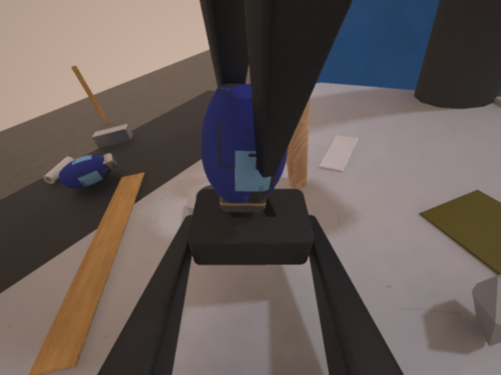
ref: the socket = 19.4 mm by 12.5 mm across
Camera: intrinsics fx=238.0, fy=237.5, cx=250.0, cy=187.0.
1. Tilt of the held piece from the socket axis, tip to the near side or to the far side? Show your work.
If it were straight, the held piece would be seen about 44° from end-on
It's seen about 48° from end-on
Its back end leans 48 - 44 = 4° to the far side, so its tip points to the near side
Answer: near side
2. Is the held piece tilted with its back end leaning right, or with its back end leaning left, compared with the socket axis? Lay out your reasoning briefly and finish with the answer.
Tip at [242, 203]
30 mm back along its center line: [244, 142]
If it were straight, that would be at [240, 144]
The difference has a component of 3.6 px right
At about 2.8 px/mm, that's 3.6 / 2.8 = 1.3 mm
Its back end leans asin(1.3 / 30) = 2° that way, so its tip points left
Answer: right
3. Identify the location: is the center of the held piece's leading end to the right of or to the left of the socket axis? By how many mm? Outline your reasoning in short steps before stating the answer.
Tip at [242, 203], socket at [253, 205]
Gap along the axis ≈ 1.5 mm
Pushed straight in, it lands at [242, 206]
Its miss has a component of 10.7 px left
Scale that way ≈ 2.26 px/mm
Offset = 10.7 / 2.26 = 4.7 mm
Answer: left, 4.7 mm
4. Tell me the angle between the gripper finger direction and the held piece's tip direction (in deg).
3°
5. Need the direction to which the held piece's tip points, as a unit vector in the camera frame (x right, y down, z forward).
[-0.04, 0.78, 0.62]
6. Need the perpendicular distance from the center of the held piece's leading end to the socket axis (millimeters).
4.7 mm
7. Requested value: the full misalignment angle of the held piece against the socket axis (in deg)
4°
